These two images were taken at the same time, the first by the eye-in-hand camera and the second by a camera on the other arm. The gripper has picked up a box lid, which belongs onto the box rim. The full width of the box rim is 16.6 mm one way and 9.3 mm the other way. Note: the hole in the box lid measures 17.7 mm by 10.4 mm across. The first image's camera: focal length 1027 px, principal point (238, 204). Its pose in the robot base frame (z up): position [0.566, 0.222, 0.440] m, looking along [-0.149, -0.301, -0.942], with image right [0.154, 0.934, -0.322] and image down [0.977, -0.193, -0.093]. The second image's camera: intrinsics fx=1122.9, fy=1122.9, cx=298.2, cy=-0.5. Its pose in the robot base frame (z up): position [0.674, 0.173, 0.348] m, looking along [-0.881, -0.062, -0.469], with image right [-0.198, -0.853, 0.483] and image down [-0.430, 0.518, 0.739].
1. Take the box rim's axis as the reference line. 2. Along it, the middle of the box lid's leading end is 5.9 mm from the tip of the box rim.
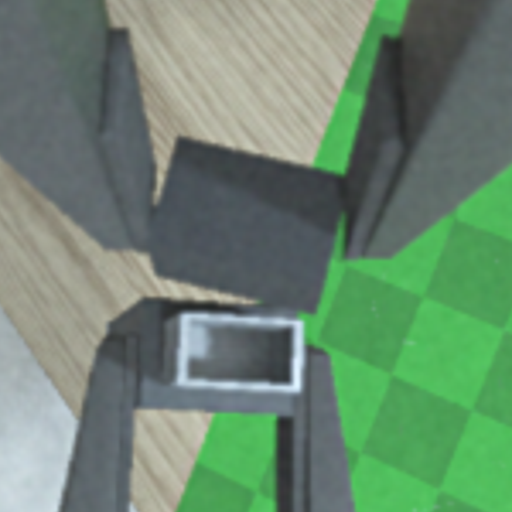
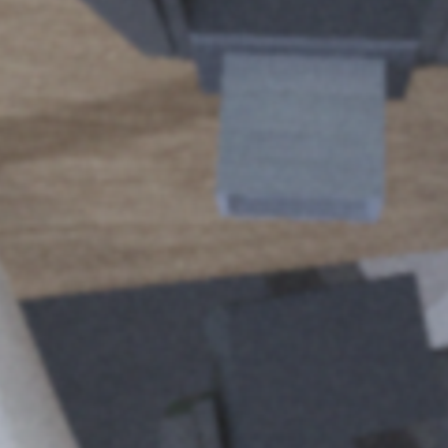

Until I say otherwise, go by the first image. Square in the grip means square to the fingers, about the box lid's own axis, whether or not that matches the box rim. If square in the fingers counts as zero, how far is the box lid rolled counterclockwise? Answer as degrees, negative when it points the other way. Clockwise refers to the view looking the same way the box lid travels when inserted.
-12.4
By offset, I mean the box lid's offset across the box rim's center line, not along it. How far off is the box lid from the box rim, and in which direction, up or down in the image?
13.3 mm up
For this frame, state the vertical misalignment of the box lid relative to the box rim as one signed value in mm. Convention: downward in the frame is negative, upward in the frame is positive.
+13.3 mm
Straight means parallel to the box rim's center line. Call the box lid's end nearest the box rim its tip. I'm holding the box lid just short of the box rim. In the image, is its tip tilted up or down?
Down
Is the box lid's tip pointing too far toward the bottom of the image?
Yes
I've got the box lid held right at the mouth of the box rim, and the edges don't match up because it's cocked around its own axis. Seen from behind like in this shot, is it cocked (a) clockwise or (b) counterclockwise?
a
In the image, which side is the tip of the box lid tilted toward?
Right
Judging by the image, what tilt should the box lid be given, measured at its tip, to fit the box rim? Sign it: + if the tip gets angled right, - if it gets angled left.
-12.0°
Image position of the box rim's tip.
(241, 352)
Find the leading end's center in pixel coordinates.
(248, 246)
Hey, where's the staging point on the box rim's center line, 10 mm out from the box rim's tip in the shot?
(258, 348)
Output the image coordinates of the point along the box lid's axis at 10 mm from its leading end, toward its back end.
(248, 222)
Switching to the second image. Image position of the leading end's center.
(306, 292)
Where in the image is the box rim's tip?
(299, 207)
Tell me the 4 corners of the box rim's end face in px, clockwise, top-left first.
(215, 192), (384, 198), (377, 222), (220, 216)
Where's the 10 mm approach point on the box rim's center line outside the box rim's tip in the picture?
(296, 308)
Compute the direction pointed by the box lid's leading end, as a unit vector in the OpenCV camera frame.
[-0.18, -0.94, 0.29]
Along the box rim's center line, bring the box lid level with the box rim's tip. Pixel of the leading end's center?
(307, 239)
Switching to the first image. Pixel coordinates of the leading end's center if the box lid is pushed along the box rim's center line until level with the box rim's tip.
(238, 253)
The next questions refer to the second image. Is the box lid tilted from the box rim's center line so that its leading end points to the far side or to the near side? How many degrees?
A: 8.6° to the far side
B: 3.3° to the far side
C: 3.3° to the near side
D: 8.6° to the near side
D
